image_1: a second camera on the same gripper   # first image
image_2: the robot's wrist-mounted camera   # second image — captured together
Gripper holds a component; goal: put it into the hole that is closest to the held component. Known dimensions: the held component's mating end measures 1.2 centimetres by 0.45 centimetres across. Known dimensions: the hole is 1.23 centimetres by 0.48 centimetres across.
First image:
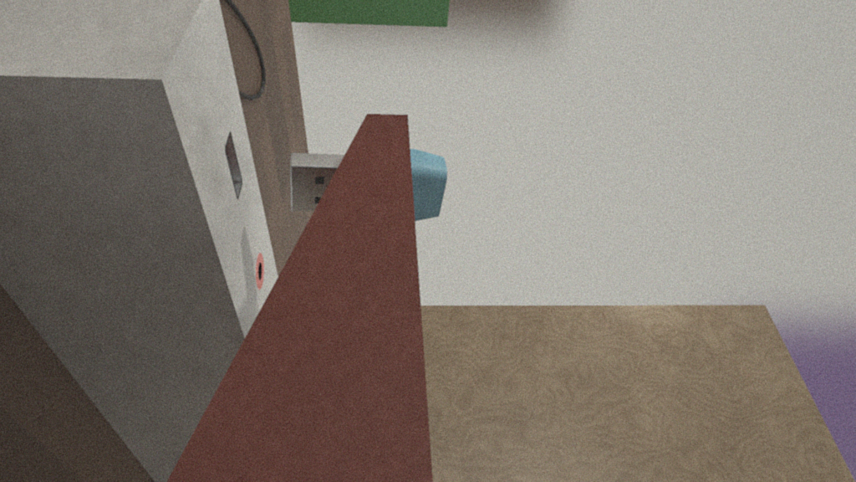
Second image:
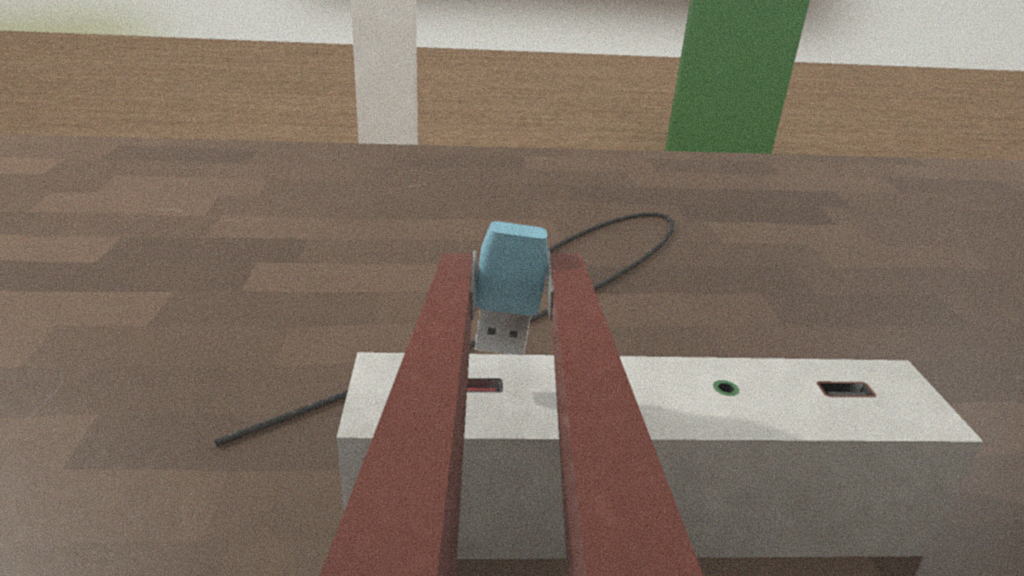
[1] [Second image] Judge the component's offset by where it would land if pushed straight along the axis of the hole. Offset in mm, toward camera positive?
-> -2 mm
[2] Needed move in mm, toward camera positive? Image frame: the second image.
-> 2 mm
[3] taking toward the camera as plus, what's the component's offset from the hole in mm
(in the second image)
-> -2 mm
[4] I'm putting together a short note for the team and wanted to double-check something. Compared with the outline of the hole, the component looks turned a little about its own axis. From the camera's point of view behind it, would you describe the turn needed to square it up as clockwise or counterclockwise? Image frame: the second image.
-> Counterclockwise
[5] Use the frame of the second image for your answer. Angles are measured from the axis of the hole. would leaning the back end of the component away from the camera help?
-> no
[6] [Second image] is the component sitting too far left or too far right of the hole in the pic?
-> too far right
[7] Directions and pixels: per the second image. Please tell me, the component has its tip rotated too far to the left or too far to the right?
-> Too far to the left.
